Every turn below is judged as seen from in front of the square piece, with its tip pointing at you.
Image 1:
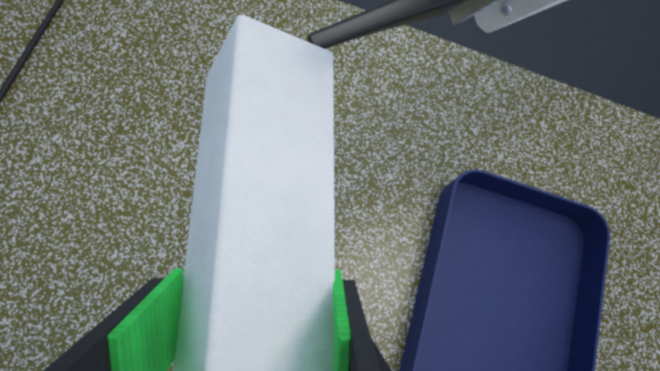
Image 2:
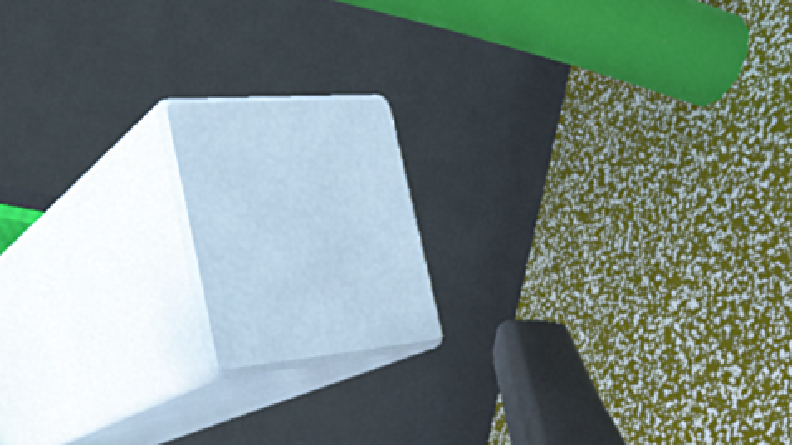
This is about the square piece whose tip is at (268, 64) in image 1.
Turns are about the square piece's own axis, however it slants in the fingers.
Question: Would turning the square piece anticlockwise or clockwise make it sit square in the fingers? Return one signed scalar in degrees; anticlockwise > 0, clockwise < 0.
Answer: -29

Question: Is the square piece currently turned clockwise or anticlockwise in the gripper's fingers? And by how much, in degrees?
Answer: 29° anticlockwise
